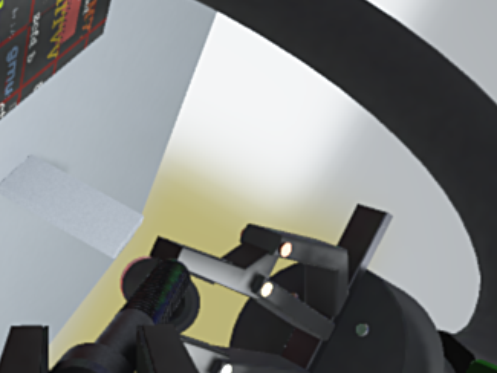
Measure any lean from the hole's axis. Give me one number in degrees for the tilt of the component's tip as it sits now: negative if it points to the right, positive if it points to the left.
-22°
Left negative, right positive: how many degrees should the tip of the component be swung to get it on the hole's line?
-22°
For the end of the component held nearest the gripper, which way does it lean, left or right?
left
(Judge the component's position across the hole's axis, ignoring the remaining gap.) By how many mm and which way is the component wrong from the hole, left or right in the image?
3 mm left
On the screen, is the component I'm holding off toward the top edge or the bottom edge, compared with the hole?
top
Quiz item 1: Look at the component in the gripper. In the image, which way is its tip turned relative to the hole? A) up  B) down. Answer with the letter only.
A
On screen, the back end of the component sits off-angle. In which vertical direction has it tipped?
Down
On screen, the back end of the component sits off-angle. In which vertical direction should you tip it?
Up
